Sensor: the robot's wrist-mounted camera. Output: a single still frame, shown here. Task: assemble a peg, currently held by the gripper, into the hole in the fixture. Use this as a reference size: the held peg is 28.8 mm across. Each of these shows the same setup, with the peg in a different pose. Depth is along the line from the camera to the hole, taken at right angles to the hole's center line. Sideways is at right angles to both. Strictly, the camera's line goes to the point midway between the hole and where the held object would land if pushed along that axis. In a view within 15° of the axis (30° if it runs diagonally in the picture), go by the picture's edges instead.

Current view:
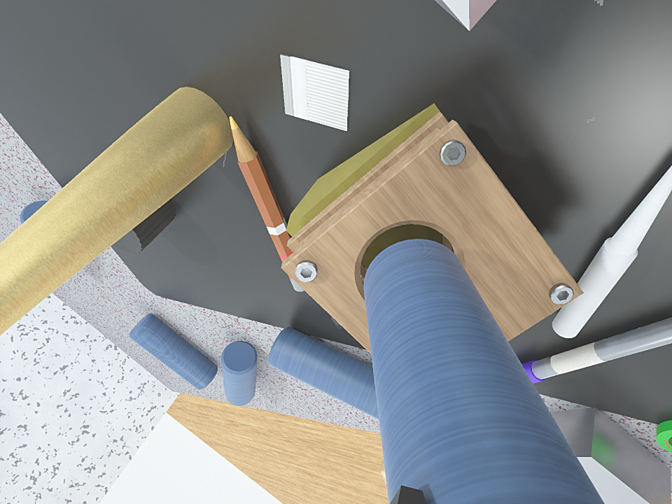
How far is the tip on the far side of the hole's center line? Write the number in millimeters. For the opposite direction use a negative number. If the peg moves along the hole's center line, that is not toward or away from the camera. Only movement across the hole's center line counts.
0
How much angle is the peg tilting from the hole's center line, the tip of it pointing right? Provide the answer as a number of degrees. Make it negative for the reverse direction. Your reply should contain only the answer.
0
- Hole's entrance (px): (409, 272)
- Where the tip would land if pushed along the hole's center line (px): (409, 272)
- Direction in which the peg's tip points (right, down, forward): [0.00, -0.41, 0.91]
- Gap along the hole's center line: 6 mm

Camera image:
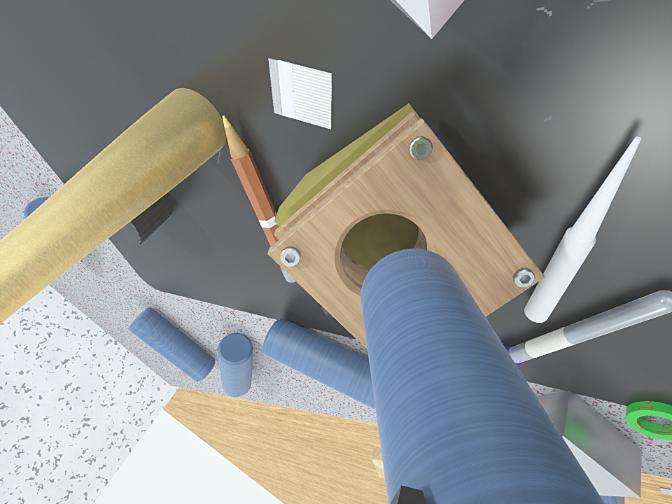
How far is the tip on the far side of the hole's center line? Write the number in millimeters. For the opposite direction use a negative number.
3
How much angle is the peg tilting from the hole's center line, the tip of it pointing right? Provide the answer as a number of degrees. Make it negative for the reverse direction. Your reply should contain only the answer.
-1
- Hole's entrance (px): (384, 257)
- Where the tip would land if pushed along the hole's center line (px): (400, 262)
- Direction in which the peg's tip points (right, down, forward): [-0.01, -0.37, 0.93]
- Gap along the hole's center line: 19 mm

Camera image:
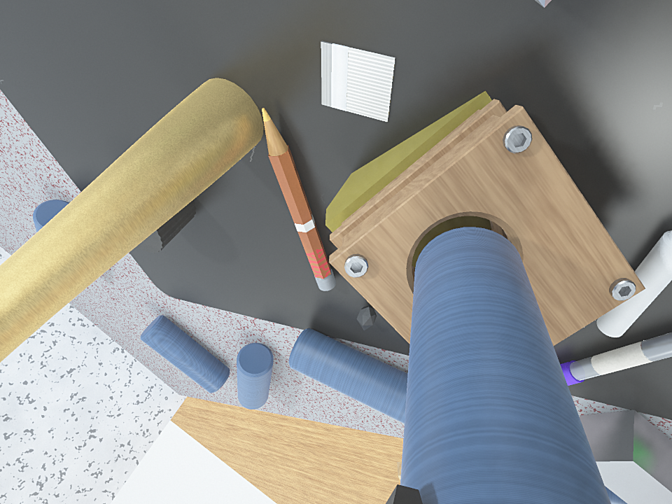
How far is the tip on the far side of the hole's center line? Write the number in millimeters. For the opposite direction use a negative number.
0
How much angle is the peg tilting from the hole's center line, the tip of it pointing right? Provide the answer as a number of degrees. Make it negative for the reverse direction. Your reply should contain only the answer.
12
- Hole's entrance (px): (464, 266)
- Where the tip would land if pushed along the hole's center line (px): (464, 266)
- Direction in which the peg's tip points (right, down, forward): [0.19, -0.47, 0.86]
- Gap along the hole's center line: 3 mm

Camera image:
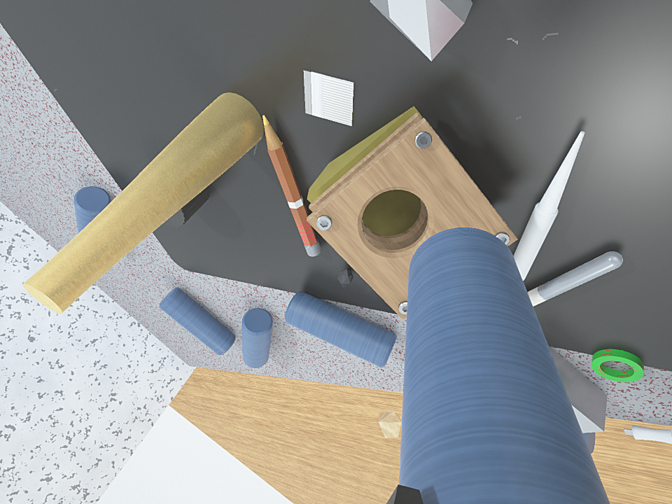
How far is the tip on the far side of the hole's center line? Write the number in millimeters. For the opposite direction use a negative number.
-7
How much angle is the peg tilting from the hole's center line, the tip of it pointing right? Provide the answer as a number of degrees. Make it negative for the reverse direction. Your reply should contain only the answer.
10
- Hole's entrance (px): (395, 223)
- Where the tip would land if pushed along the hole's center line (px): (419, 197)
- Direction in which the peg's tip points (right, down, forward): [0.17, -0.46, 0.87]
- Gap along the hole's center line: 68 mm

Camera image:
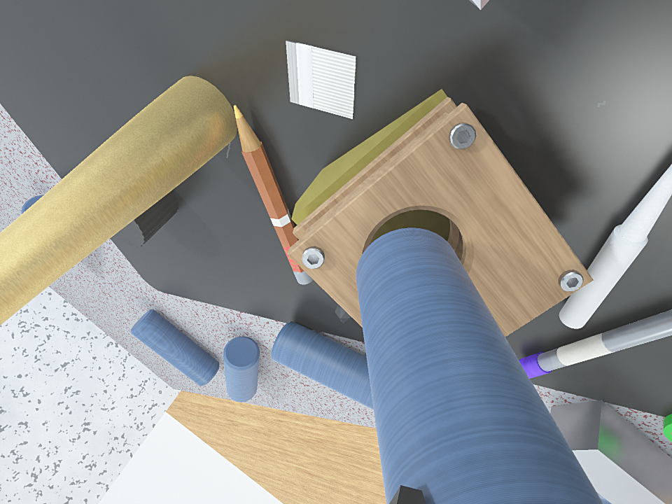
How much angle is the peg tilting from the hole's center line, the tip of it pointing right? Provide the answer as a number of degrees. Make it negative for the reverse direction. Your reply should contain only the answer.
-1
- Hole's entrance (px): (417, 258)
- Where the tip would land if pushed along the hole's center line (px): (402, 260)
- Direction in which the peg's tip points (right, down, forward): [-0.03, -0.46, 0.89]
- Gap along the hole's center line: 7 mm

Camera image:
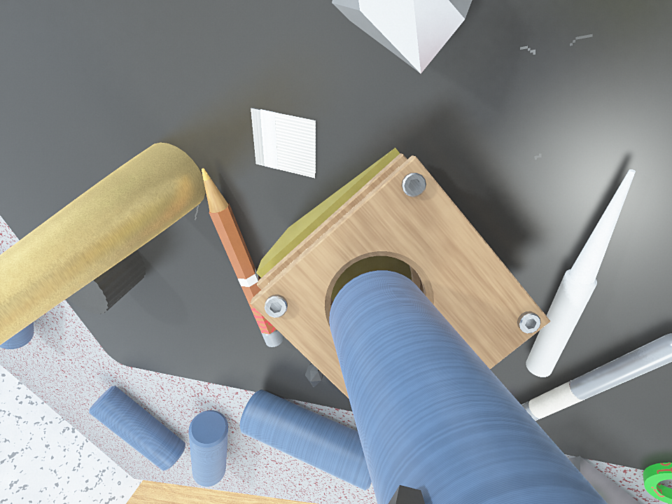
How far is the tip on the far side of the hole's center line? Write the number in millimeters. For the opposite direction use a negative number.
1
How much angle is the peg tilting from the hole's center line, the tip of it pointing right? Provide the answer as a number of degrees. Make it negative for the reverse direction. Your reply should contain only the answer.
-3
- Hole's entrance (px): (379, 304)
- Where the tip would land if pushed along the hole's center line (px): (375, 309)
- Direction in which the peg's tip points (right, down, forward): [-0.13, -0.28, 0.95]
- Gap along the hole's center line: 4 mm

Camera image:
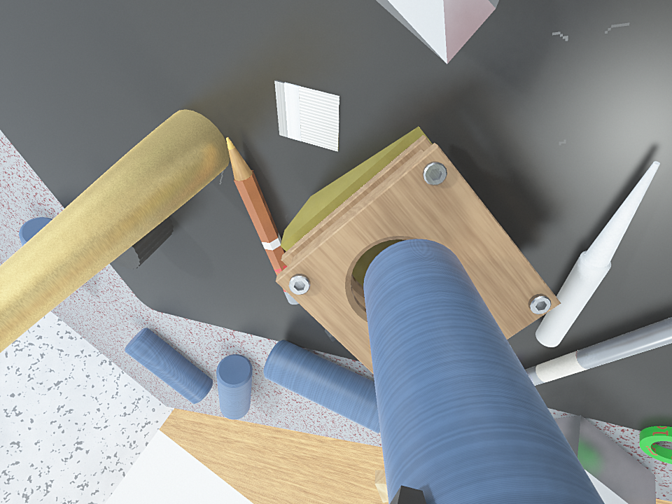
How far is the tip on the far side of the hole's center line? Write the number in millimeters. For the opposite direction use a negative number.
-6
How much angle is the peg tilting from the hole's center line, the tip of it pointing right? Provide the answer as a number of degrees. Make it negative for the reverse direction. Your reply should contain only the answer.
1
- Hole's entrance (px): (397, 284)
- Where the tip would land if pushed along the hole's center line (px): (406, 264)
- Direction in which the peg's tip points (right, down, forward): [0.00, -0.41, 0.91]
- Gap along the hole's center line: 12 mm

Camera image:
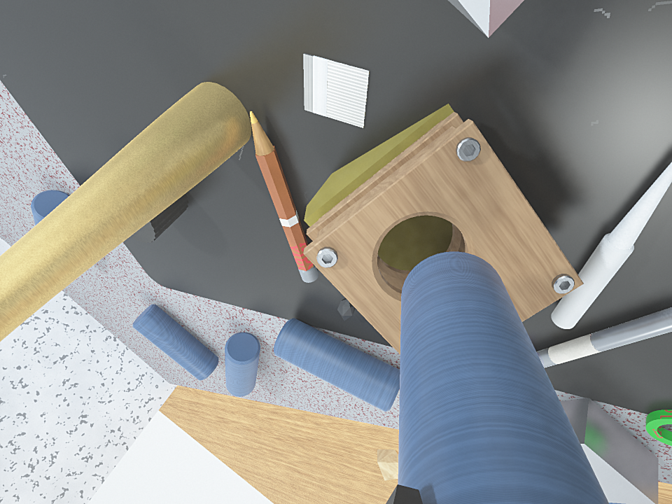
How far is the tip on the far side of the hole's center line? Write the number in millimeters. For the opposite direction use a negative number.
5
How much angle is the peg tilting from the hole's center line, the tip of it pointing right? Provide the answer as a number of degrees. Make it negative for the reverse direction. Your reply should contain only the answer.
6
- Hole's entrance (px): (423, 260)
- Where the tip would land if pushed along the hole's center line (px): (438, 268)
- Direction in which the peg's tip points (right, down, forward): [0.15, -0.37, 0.92]
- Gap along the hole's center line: 17 mm
